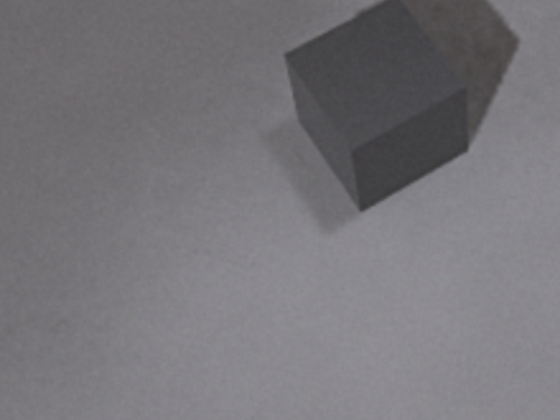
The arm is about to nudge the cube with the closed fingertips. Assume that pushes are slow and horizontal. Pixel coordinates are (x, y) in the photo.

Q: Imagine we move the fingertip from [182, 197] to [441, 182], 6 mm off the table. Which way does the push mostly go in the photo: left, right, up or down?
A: right

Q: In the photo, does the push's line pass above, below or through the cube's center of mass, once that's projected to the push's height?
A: Below it

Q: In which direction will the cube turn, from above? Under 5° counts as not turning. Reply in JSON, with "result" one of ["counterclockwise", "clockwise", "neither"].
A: {"result": "counterclockwise"}
